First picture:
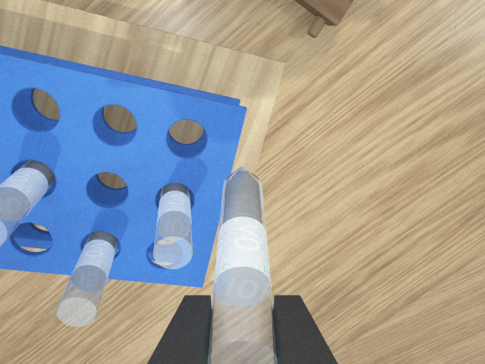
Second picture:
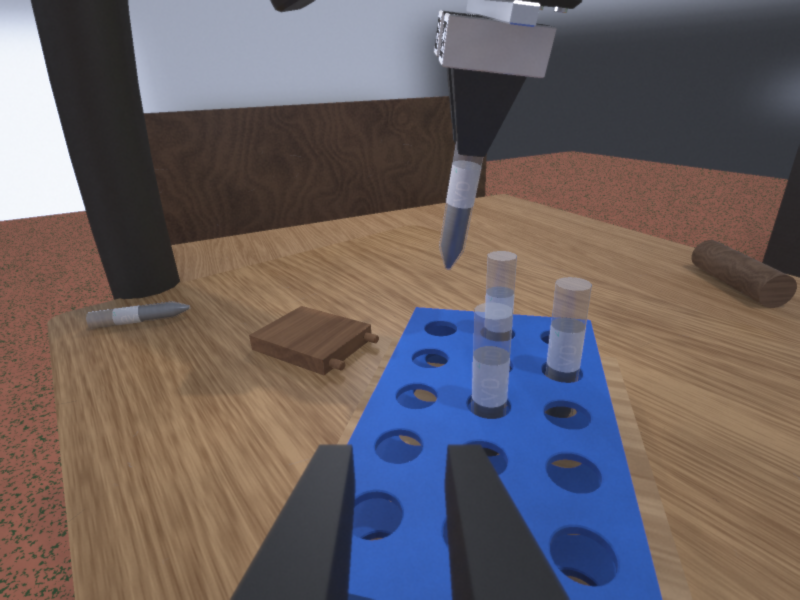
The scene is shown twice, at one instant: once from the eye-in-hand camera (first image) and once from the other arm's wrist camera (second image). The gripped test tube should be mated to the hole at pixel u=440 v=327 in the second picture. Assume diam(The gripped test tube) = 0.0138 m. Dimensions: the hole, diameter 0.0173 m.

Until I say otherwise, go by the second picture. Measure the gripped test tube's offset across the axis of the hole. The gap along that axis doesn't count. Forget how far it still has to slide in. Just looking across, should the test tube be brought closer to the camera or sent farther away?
closer

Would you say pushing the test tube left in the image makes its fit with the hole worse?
No

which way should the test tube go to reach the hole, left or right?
left

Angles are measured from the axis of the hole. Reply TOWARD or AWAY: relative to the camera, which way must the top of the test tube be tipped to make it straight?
AWAY

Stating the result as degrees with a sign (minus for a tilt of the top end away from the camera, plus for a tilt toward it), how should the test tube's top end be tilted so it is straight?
-8.3°

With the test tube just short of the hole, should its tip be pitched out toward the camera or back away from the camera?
Out toward the camera

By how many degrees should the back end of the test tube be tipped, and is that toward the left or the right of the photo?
8.9°, toward the left.

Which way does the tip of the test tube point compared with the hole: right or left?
Left

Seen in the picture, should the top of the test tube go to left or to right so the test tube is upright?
left
